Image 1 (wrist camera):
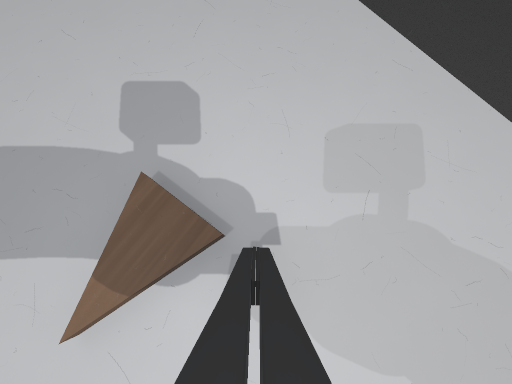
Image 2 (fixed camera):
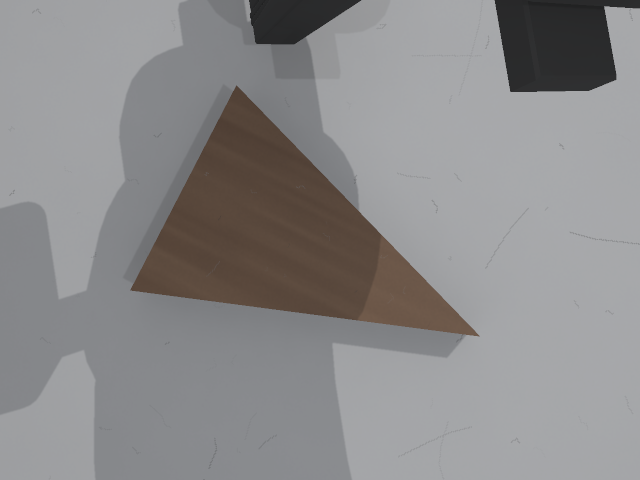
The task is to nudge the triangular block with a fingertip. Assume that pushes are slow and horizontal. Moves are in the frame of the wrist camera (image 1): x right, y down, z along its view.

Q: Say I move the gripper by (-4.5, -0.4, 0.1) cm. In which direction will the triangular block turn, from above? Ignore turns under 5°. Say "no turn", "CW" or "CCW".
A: CCW
